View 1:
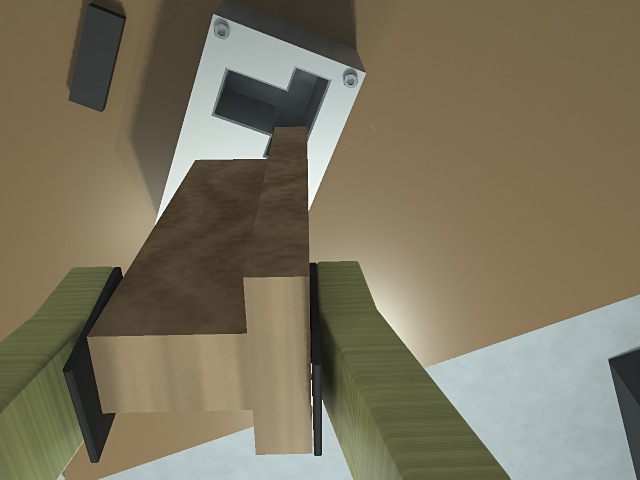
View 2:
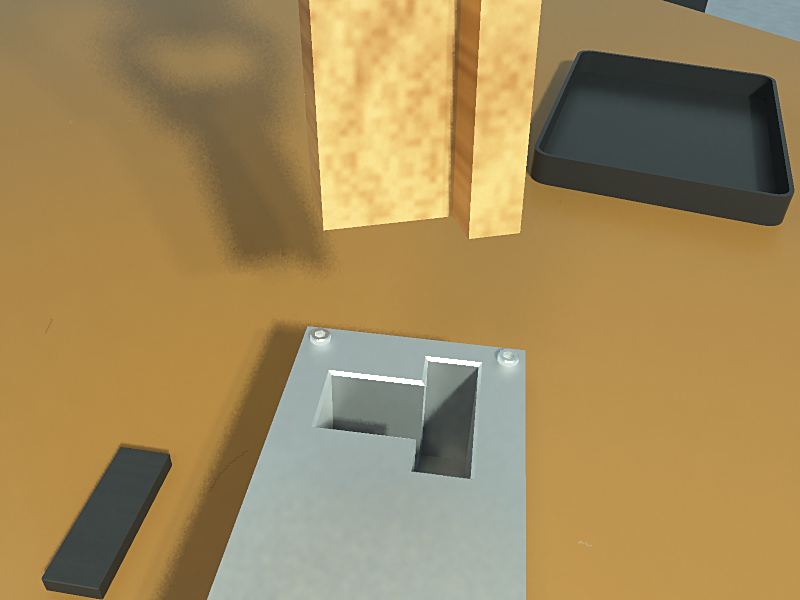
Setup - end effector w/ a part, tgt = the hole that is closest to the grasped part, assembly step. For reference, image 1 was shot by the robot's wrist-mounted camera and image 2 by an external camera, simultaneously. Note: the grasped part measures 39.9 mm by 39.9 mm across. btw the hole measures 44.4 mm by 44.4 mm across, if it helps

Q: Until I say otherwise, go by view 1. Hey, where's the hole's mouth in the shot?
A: (266, 109)
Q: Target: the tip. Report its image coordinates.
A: (252, 182)
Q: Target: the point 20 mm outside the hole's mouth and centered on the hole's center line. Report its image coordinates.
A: (264, 123)
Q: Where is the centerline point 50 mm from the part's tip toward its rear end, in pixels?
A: (238, 238)
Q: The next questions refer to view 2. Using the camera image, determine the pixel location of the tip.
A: (404, 204)
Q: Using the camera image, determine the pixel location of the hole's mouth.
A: (398, 406)
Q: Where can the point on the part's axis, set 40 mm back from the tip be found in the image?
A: (405, 19)
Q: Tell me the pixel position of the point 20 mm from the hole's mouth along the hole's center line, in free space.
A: (401, 354)
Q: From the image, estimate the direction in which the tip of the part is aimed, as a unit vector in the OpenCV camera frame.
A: [0.00, 0.85, 0.53]
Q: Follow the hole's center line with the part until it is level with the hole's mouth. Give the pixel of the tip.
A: (395, 420)
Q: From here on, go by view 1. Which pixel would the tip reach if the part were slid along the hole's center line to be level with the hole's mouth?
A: (262, 119)
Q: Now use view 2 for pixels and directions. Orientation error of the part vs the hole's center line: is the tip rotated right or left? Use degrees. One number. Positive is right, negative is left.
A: 2.2
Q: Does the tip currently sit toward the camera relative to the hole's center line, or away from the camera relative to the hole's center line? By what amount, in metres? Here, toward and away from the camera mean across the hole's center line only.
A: toward, 0.0054 m
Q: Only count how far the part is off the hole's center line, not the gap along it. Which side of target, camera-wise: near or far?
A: Near.
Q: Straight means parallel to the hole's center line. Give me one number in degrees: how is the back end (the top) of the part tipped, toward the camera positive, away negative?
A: -5.6°
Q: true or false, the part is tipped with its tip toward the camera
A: true
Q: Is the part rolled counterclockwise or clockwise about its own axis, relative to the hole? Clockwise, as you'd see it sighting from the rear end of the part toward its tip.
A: counterclockwise
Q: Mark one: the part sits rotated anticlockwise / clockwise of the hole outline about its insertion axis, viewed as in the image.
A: anticlockwise
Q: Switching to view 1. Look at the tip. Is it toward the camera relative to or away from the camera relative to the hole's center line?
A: away
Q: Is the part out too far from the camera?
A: Yes
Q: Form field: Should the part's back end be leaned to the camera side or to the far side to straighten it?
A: The back end should be leaned 5.7° to the far side.
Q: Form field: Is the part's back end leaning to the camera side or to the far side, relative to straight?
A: The back end leans 5.7° to the camera side.
